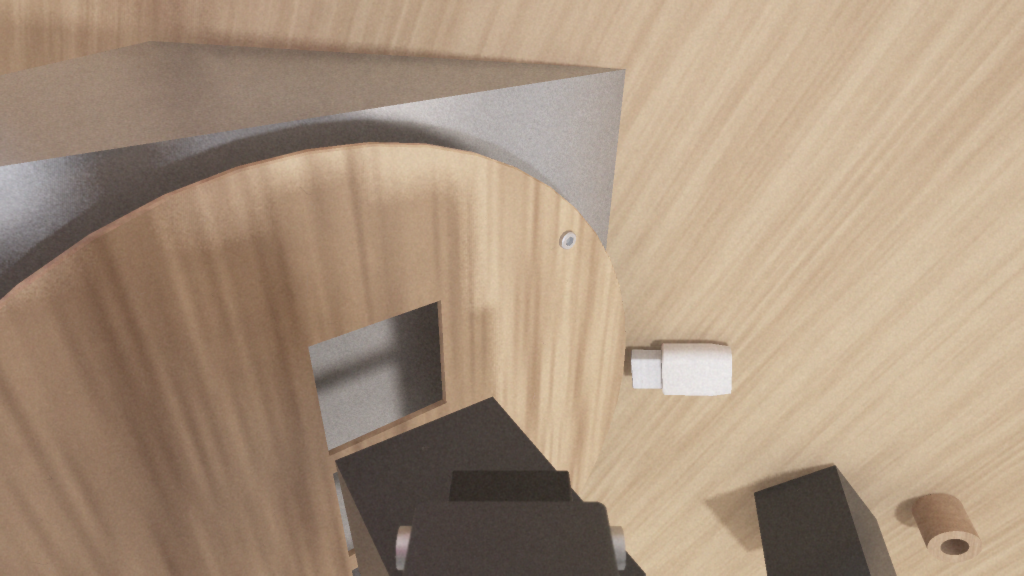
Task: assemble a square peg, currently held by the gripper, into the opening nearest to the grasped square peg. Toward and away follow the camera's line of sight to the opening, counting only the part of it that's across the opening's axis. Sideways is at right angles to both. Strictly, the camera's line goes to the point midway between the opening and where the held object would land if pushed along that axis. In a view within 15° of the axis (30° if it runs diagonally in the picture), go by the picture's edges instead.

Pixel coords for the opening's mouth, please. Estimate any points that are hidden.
(385, 378)
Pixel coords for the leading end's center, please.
(422, 480)
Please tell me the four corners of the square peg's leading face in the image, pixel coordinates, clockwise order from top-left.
(340, 458), (484, 399), (487, 498), (361, 560)
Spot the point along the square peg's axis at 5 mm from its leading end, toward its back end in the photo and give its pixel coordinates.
(433, 497)
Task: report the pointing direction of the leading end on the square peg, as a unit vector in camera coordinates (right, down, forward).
[-0.52, -0.45, 0.73]
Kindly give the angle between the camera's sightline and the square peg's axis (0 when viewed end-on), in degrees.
51
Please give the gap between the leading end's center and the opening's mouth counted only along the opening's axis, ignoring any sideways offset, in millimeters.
29.1
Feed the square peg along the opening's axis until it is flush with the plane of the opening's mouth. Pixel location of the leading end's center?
(362, 401)
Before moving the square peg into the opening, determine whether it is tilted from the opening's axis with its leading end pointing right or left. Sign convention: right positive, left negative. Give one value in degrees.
+4
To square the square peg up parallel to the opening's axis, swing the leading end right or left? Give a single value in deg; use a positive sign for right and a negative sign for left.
-4
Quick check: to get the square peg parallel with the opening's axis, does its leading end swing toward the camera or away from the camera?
Toward
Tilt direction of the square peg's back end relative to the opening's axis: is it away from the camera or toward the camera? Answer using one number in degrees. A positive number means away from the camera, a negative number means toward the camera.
-2
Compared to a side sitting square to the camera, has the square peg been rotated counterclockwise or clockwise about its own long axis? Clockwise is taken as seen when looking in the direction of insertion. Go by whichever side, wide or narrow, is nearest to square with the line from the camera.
Clockwise
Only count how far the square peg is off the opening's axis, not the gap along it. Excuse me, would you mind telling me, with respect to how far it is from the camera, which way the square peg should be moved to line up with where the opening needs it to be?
Nearer the camera
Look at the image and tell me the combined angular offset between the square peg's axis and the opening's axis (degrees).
5
